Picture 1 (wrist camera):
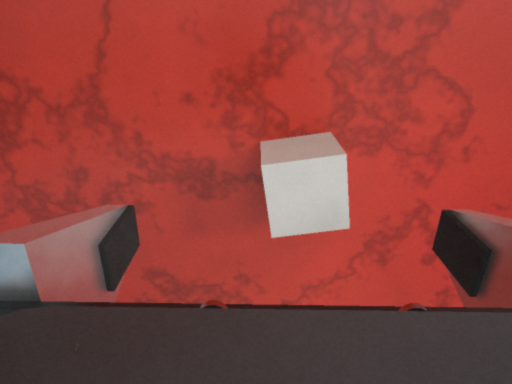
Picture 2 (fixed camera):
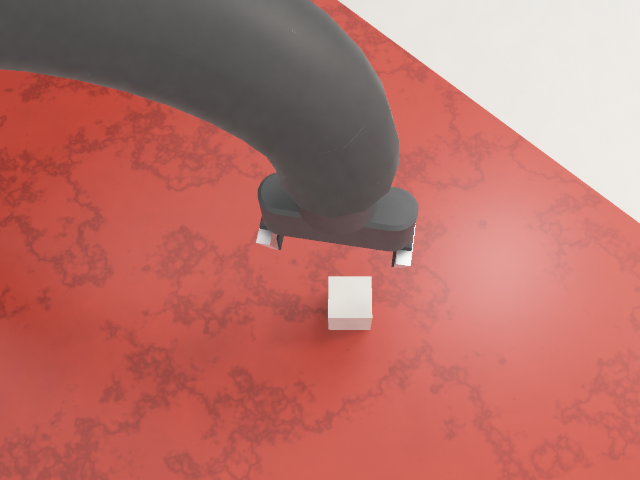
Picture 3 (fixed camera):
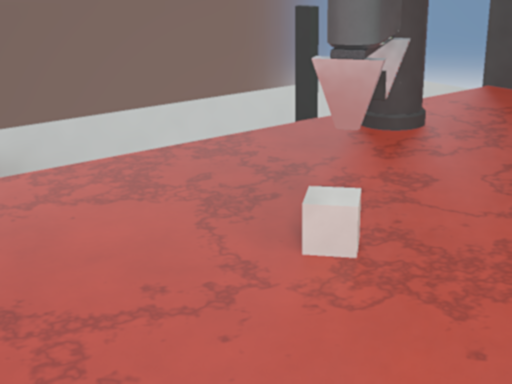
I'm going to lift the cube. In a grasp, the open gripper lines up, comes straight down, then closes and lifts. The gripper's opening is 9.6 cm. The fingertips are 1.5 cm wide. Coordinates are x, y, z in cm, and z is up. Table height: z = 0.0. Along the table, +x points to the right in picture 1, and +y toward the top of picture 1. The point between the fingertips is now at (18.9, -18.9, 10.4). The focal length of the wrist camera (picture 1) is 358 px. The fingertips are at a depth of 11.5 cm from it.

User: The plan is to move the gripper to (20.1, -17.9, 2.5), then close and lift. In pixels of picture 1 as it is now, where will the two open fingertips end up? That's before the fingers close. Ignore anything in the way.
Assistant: (205, 132) and (392, 135)

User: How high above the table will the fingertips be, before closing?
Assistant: 2.5 cm

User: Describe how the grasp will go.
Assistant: It slips out as the fingers close.

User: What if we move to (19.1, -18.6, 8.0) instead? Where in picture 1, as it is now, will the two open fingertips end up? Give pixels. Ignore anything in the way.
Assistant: (159, 186) and (413, 190)
